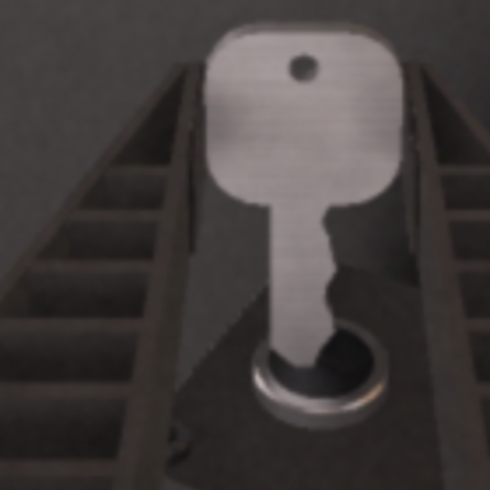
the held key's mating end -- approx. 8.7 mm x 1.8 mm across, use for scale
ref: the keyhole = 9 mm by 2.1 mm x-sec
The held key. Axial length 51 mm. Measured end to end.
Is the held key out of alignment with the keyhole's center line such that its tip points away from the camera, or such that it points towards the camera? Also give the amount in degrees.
1 degree away
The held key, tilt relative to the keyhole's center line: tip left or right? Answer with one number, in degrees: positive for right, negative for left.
0
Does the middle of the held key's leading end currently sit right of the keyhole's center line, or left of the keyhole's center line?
left
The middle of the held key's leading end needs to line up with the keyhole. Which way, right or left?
right
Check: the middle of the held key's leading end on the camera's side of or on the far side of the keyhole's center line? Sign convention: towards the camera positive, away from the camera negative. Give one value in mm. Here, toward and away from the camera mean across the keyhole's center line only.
+0.1
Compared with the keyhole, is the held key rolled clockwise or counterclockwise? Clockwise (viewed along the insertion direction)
counterclockwise
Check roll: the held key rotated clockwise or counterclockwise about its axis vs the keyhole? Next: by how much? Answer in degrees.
28 degrees counterclockwise
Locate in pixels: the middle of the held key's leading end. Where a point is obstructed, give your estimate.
(303, 360)
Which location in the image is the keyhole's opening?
(321, 360)
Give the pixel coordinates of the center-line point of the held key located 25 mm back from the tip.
(303, 204)
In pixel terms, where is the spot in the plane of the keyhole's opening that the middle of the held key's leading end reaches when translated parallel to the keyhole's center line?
(303, 361)
